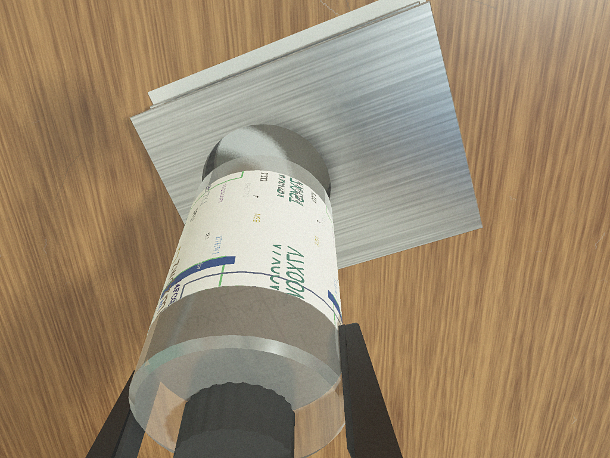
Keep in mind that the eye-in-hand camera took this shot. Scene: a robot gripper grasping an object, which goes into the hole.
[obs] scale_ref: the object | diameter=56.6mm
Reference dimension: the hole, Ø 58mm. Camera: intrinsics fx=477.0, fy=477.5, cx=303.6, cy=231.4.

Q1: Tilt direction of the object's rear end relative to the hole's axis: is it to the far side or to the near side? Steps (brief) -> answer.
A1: Leading end at [263, 215]
50 mm back along its center line: [253, 301]
If it were straight, that would be at [242, 278]
The difference has a component of 20.0 px to the far side
At about 2.62 px/mm, that's 20.0 / 2.62 = 7.6 mm
Its rear end leans asin(7.6 / 50) = 9° that way, so its leading end points to the near side
Final answer: Far side

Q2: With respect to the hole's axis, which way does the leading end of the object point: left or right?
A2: Left

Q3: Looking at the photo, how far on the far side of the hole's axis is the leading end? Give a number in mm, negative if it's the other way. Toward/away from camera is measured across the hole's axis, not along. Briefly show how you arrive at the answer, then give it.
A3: Leading end at [263, 215], hole at [266, 189]
Gap along the axis ≈ 20.7 mm
Pushed straight in, it lands at [269, 196]
Its miss has a component of 6.0 px to the far side
Scale that way ≈ 2.07 px/mm
Offset = 6.0 / 2.07 = 2.9 mm
Final answer: 2.9

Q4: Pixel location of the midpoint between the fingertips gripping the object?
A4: [245, 351]

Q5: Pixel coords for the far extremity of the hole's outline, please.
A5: [247, 242]

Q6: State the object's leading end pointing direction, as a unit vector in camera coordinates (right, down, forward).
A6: [0.00, -0.59, 0.81]

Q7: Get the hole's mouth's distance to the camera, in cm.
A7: 21.5 cm

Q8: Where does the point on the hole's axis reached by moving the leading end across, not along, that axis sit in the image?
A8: [259, 206]

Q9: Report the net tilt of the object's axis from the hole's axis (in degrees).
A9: 11
